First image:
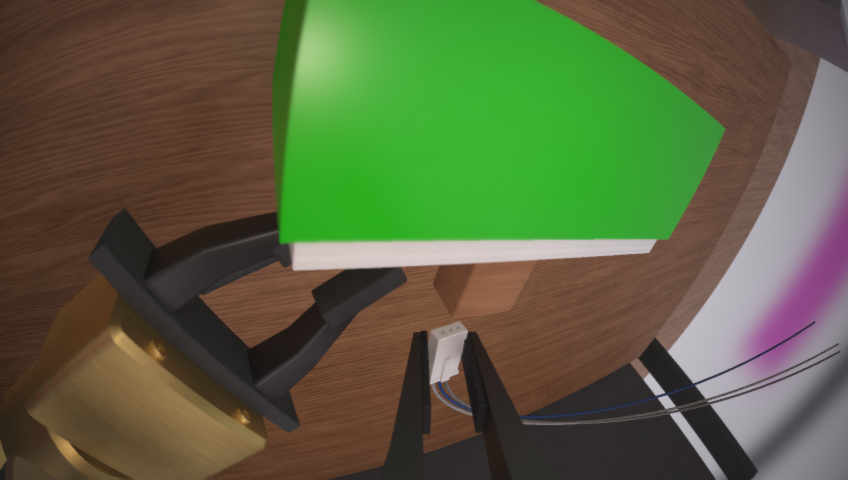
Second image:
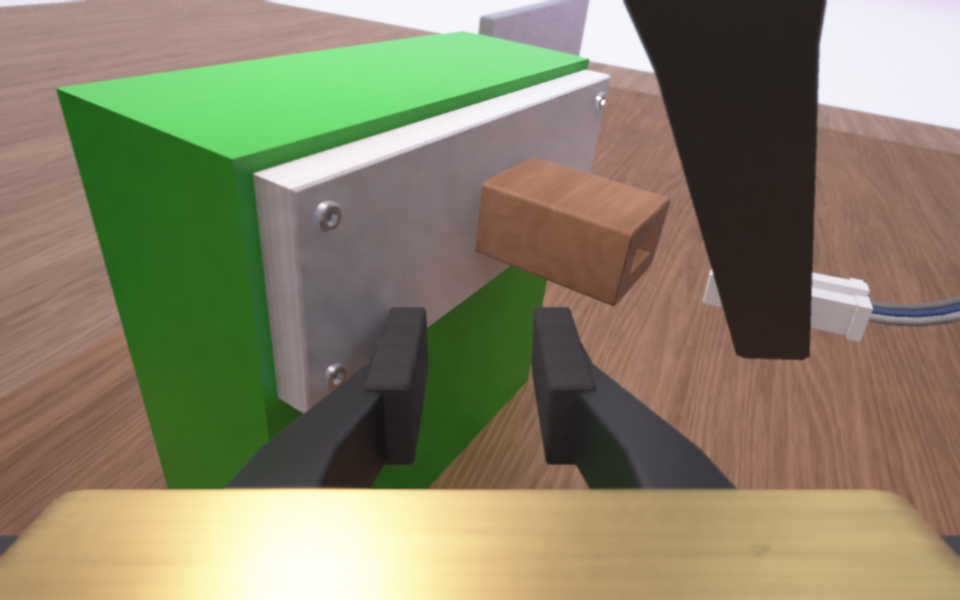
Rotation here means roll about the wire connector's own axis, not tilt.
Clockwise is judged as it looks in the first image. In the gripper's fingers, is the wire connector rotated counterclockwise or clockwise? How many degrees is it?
27.6° counterclockwise
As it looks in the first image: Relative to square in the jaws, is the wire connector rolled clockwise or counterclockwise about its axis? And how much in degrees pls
27.6° counterclockwise
